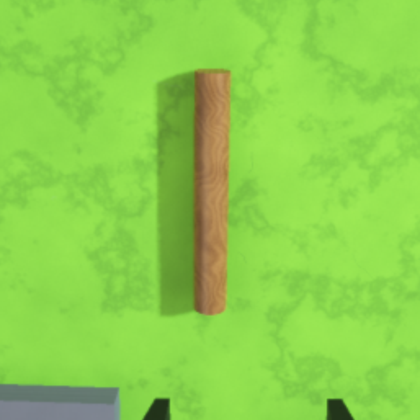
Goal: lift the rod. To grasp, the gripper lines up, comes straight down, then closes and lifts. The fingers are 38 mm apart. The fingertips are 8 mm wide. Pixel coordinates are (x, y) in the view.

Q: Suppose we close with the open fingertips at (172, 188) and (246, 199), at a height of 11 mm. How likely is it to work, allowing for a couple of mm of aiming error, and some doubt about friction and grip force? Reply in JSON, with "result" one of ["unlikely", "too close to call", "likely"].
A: {"result": "too close to call"}
